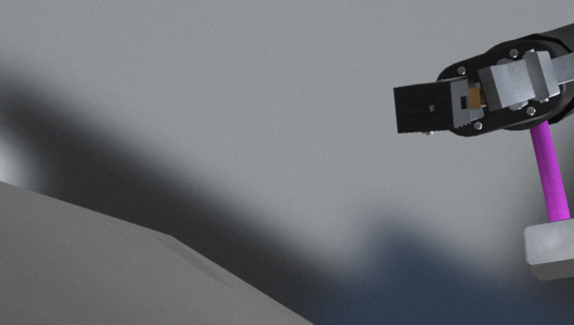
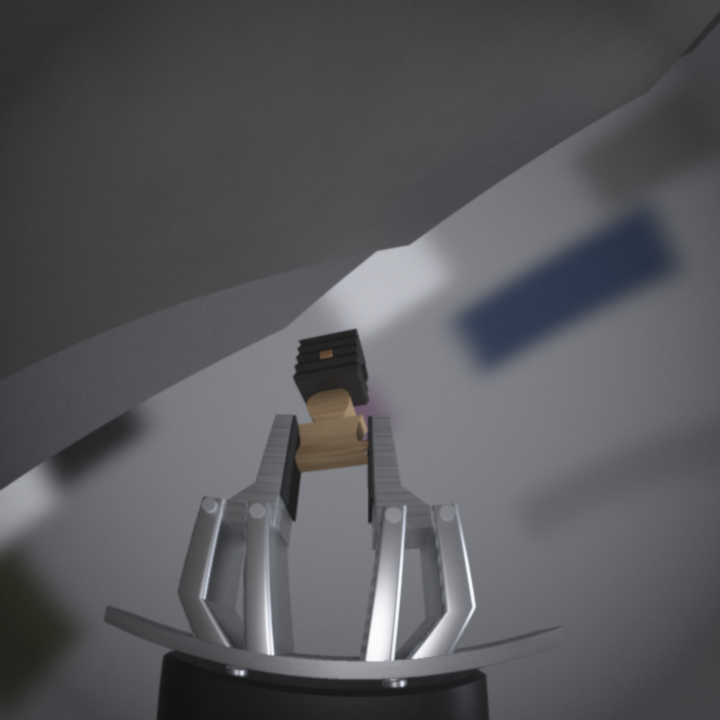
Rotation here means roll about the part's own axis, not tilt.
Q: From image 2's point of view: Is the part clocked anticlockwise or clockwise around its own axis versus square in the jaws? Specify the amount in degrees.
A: 12° anticlockwise

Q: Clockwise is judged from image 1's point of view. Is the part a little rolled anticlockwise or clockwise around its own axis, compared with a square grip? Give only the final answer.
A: clockwise

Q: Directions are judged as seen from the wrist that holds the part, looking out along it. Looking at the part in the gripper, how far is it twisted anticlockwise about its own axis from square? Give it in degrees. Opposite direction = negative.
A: 12
